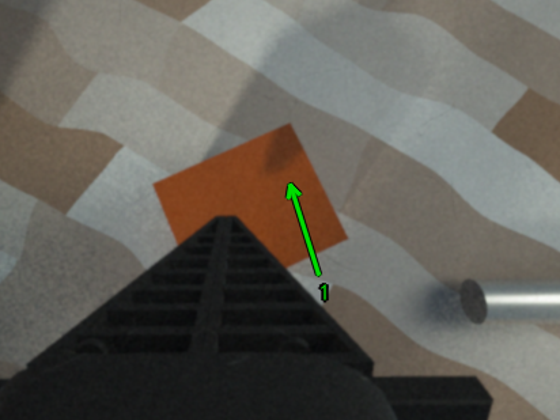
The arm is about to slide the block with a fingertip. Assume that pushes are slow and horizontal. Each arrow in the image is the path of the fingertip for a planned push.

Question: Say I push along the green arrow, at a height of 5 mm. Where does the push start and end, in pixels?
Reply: From (318, 274) to (290, 185)

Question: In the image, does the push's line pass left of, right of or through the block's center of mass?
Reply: Right of it

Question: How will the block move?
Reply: It slides, and turns counterclockwise by about 30° (seen from above).
